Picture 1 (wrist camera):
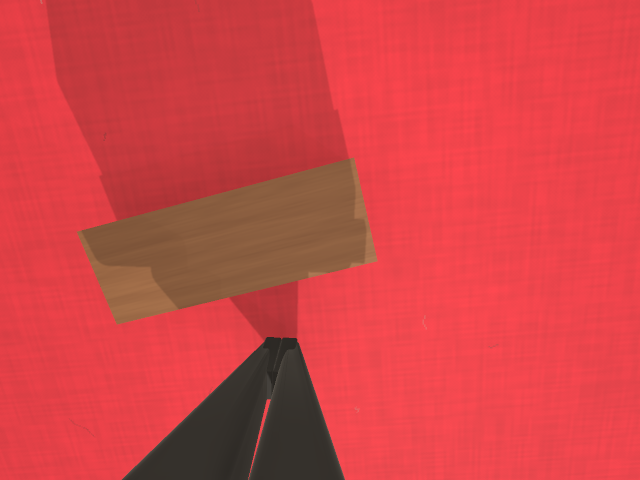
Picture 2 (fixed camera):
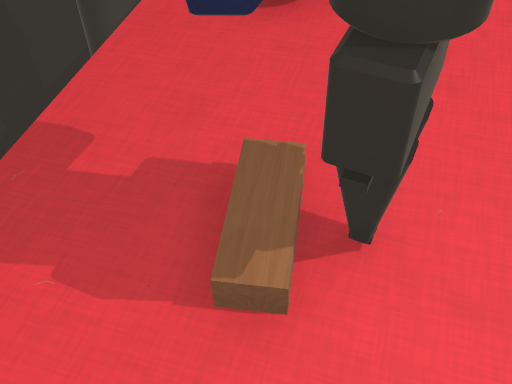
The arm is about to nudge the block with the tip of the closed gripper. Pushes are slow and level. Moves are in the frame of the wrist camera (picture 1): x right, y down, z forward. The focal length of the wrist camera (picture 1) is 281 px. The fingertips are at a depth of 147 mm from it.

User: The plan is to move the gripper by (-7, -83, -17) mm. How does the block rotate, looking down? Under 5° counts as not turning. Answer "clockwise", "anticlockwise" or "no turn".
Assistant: anticlockwise
